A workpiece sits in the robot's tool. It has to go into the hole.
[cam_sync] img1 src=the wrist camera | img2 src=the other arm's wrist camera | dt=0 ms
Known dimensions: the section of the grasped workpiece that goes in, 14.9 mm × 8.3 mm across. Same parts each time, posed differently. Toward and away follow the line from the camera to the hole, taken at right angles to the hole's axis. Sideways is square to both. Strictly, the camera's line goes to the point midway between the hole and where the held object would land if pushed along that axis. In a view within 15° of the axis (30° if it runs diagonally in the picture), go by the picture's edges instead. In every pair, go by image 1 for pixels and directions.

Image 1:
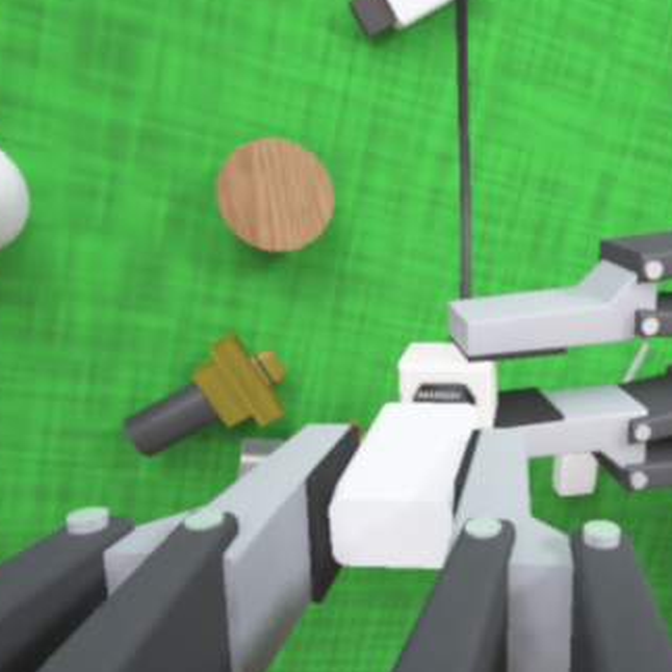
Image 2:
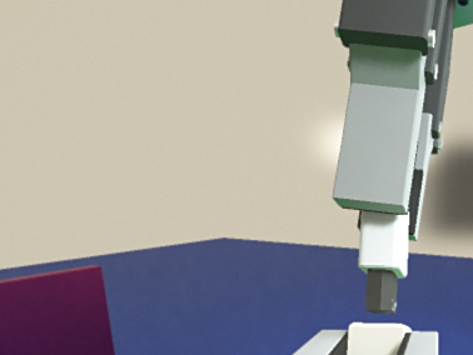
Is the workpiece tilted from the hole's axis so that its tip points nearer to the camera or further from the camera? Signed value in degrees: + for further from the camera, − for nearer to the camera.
0
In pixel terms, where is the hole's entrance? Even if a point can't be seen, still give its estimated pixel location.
(443, 400)

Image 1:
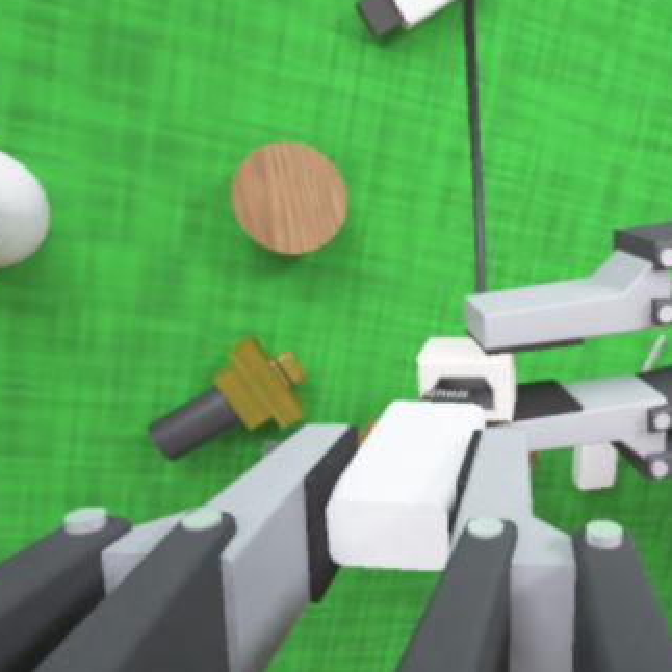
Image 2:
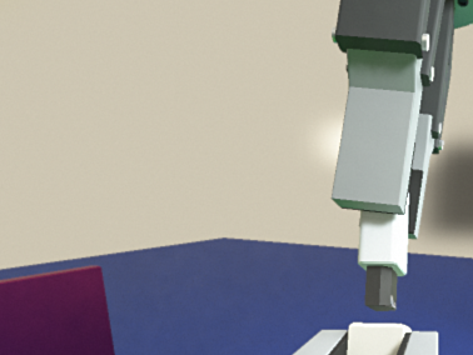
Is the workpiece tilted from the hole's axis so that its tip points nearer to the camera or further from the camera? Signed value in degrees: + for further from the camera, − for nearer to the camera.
-1
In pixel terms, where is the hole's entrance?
(463, 394)

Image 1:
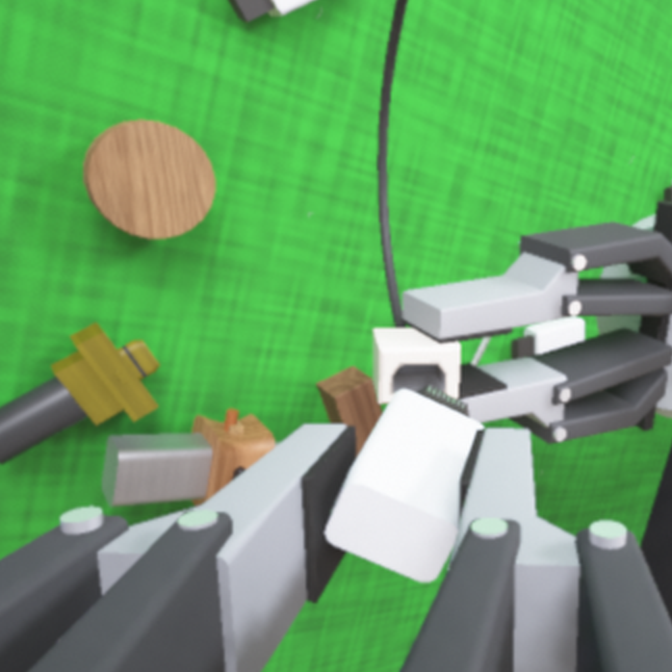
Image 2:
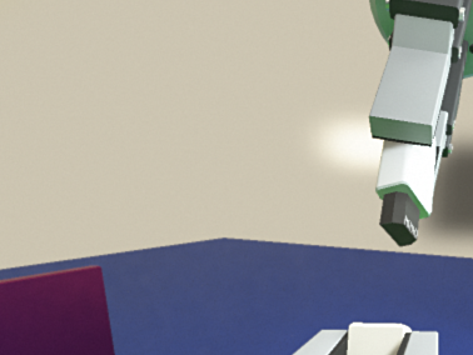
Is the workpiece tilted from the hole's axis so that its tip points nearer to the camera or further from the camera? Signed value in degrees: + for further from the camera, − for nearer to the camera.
9
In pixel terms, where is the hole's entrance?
(419, 378)

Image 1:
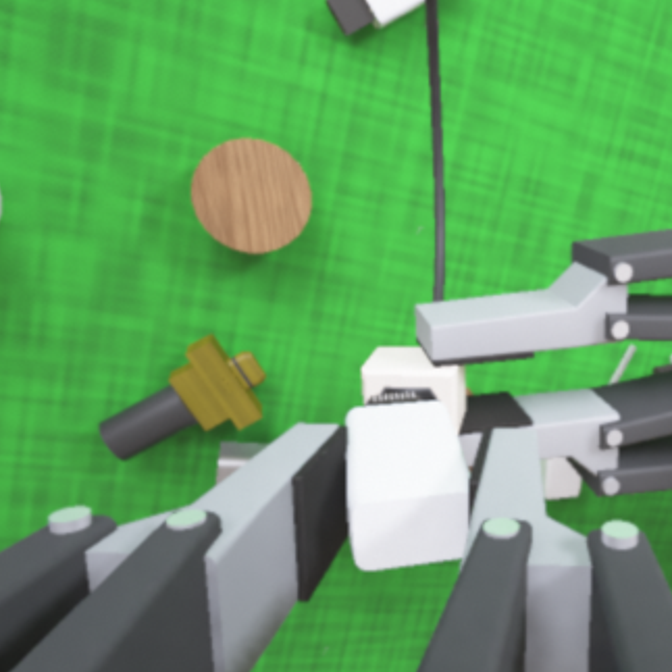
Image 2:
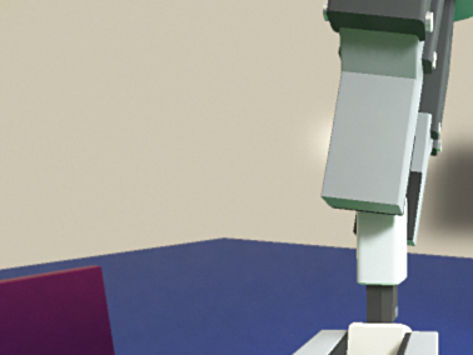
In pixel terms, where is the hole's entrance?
(408, 405)

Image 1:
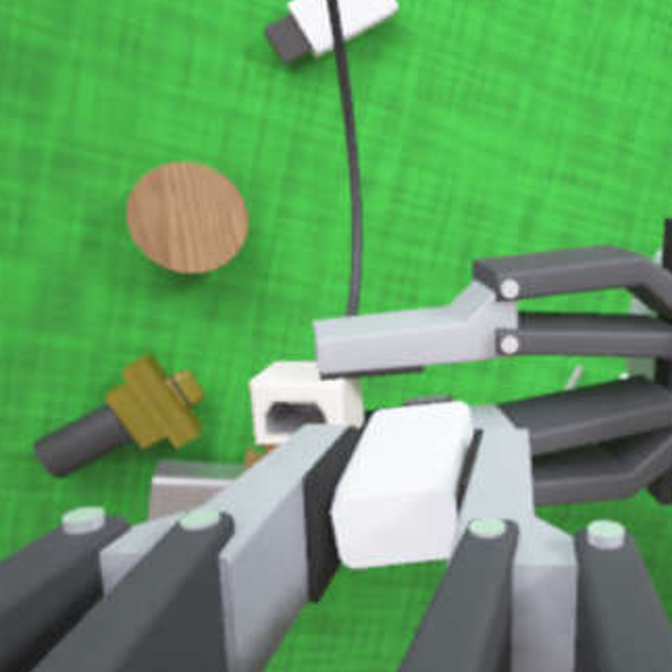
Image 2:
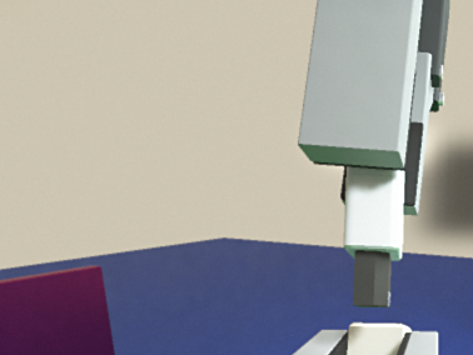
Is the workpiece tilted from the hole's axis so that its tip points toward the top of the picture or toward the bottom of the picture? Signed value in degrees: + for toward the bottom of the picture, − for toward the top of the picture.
0
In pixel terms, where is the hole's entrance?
(295, 418)

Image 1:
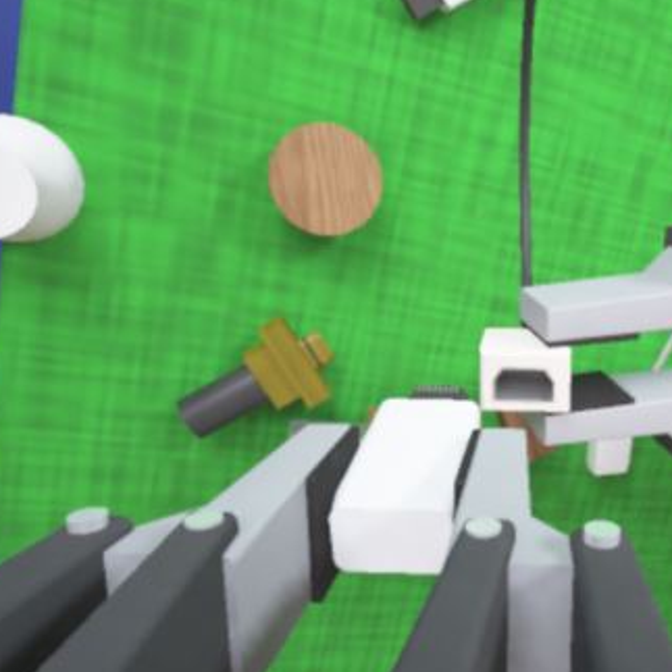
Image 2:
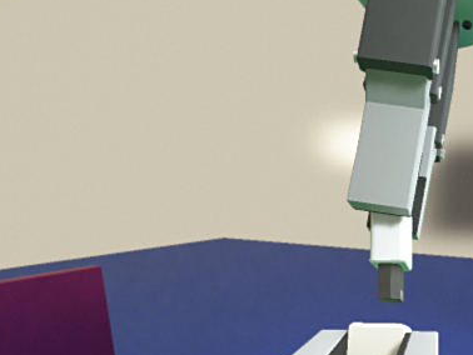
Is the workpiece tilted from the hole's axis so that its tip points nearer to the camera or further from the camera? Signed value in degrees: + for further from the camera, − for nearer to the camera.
-2
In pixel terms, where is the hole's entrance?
(523, 385)
